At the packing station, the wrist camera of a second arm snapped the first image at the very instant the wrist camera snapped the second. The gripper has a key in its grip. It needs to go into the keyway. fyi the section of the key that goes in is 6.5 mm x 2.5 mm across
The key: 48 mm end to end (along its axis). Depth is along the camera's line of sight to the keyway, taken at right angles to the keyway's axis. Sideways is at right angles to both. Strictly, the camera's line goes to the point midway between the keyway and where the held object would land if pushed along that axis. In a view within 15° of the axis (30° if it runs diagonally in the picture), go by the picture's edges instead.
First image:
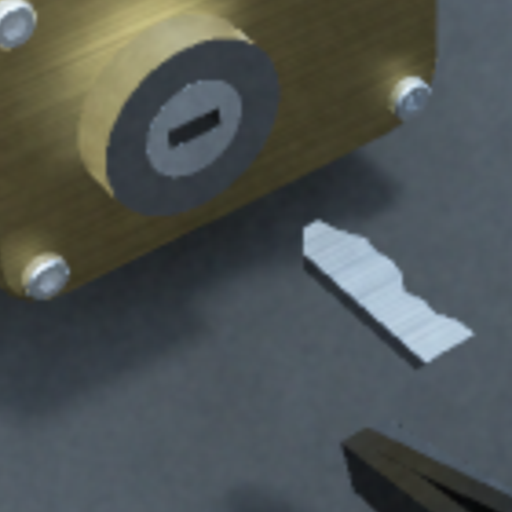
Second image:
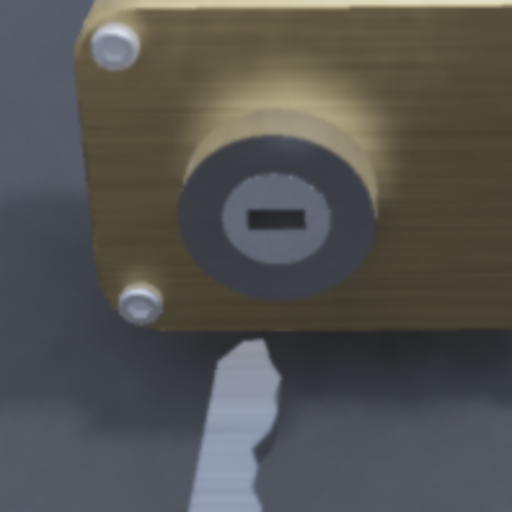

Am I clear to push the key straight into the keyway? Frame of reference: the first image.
Yes. It's lined up and straight, so guide it straight in.

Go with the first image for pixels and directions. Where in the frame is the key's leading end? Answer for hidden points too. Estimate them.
(311, 233)

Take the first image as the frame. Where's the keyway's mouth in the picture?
(194, 128)

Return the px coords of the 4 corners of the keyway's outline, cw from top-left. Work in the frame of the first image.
(167, 130), (219, 106), (220, 125), (169, 150)

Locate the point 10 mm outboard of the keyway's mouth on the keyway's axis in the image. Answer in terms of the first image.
(247, 175)

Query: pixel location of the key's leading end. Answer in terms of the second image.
(254, 350)

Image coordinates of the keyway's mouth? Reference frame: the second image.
(276, 219)

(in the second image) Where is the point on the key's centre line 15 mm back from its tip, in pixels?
(236, 466)

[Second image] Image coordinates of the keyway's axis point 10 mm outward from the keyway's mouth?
(267, 275)

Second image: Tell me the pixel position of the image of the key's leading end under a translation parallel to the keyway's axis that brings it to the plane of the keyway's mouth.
(276, 220)

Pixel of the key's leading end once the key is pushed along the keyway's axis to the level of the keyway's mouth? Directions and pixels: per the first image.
(194, 128)
